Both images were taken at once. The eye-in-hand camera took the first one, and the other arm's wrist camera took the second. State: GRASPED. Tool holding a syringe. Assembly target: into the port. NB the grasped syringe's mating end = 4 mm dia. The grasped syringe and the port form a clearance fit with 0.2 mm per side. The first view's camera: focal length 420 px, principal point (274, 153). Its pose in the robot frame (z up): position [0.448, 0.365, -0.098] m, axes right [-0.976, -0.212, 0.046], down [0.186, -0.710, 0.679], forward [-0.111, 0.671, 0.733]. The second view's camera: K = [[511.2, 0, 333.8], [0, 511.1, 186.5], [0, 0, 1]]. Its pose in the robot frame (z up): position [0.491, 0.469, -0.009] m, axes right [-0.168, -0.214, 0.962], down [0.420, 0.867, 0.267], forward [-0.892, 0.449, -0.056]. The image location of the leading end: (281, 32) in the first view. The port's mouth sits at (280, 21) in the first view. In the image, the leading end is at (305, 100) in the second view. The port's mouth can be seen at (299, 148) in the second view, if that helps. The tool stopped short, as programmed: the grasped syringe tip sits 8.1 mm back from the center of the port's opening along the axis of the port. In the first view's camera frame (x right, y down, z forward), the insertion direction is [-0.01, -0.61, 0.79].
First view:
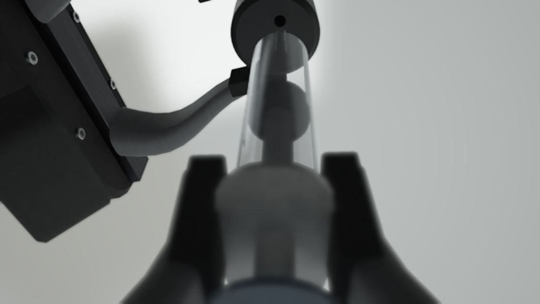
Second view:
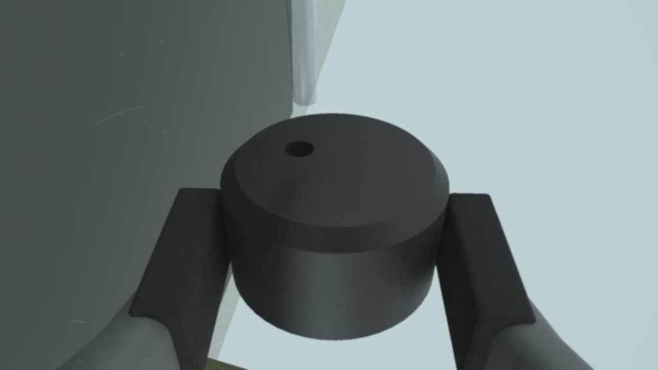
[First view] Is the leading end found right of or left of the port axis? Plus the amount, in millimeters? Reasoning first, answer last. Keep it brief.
Leading end at (281, 32), port at (280, 21)
Gap along the axis ≈ 8.1 mm
Pushed straight in, it lands at (280, 23)
Its miss has a component of 0.6 px right
Scale that way ≈ 2.78 px/mm
Offset = 0.6 / 2.78 = 0.2 mm
So: 0.2 mm right
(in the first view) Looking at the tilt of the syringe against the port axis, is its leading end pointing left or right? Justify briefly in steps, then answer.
Leading end at (281, 32)
50 mm back along its center line: (279, 107)
If it were straight, that would be at (284, 108)
The difference has a component of 5.8 px left
At about 3.98 px/mm, that's 5.8 / 3.98 = 1.5 mm
Its rear end leans asin(1.5 / 50) = 2° that way, so its leading end points right
So: right
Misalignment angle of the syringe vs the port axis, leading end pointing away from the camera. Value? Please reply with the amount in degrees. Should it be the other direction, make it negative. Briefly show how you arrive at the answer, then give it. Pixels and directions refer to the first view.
If it were straight, the syringe would be seen about 22° from end-on
It's seen about 21° from end-on
Its rear end leans 22 - 21 = 1° towards the camera, so its leading end points away from the camera
So: +1
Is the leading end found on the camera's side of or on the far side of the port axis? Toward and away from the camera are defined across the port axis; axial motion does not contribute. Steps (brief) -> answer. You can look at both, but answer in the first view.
The first view: leading end at (281, 32), port at (280, 21)
The second view: leading end at (305, 100), port at (299, 148)
Let g be the gap along the axis, d the offset away from the first view's camera, and s the offset to the right in the first view
s ≈ 0.2 mm
In the first view it looks 3.7 mm out along the axis: 0.35 g + 0.94 d = 3.7
In the second view it looks 6.8 mm out along the axis: 0.84 g - 0.14 d + 0.52 s = 6.8
Solving: g = 8.1 mm, d = 0.9 mm
So: far side
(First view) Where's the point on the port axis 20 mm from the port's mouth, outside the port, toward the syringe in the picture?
(281, 43)
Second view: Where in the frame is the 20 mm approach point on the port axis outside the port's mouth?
(295, 15)
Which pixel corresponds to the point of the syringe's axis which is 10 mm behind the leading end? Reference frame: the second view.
(302, 31)
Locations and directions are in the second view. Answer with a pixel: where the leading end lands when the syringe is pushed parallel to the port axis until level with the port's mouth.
(306, 148)
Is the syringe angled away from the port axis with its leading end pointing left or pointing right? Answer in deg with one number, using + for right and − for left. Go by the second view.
+1
